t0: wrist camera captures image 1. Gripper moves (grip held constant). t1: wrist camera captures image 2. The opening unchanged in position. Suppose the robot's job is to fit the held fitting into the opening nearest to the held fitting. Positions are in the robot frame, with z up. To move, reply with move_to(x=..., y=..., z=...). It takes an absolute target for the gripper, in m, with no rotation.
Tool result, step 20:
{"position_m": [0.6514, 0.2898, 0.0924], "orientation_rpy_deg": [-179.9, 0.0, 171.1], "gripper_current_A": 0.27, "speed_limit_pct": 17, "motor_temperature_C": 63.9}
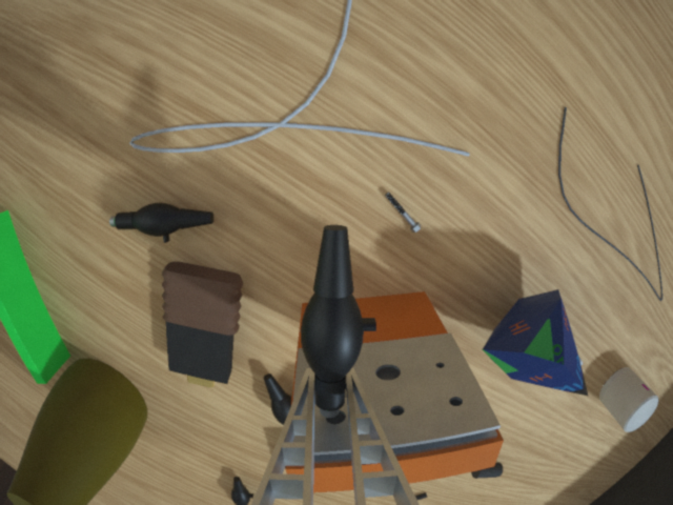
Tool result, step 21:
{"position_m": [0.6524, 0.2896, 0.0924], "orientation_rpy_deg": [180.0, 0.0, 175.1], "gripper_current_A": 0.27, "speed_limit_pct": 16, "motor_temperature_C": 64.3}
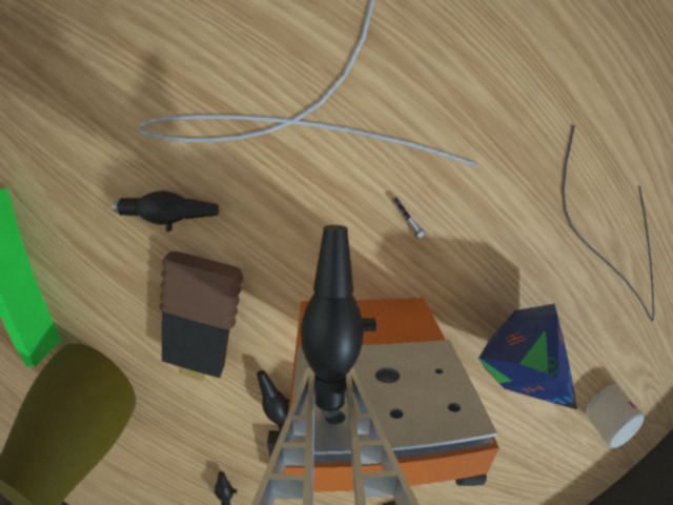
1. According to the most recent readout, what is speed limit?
16%
